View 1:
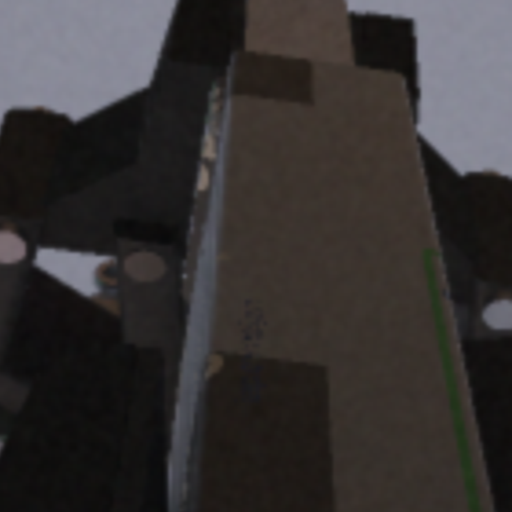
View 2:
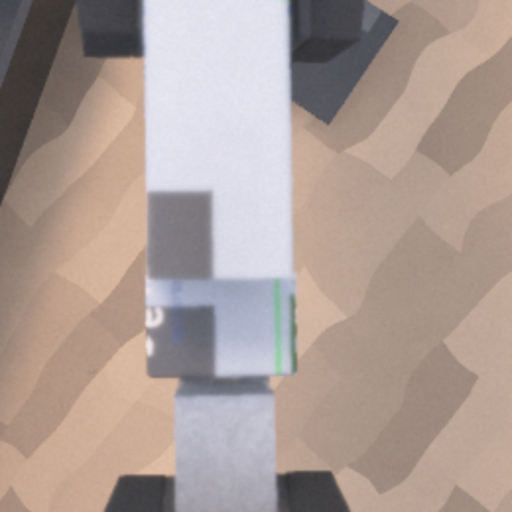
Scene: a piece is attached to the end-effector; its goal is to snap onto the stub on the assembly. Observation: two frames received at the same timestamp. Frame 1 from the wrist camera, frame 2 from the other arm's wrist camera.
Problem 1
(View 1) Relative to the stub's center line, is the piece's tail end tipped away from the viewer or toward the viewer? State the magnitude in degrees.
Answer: 0°
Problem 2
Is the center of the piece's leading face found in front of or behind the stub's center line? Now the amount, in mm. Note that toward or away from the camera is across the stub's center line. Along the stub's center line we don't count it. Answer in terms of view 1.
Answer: 0.2 mm behind
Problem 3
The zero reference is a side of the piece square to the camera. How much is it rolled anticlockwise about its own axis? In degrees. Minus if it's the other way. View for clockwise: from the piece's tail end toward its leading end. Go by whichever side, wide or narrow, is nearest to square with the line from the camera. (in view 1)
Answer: -10
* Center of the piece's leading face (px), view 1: (289,167)
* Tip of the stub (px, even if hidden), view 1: (291,157)
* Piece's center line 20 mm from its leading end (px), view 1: (290,288)
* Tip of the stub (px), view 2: (224,376)
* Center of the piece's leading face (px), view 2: (222,362)
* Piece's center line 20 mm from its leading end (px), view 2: (219,193)
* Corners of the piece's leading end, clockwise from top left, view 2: (158,352), (285,349), (298,376), (145,379)
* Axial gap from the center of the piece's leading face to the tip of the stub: 1.6 mm
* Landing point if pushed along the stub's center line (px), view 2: (222,376)
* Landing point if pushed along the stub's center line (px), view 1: (289,159)
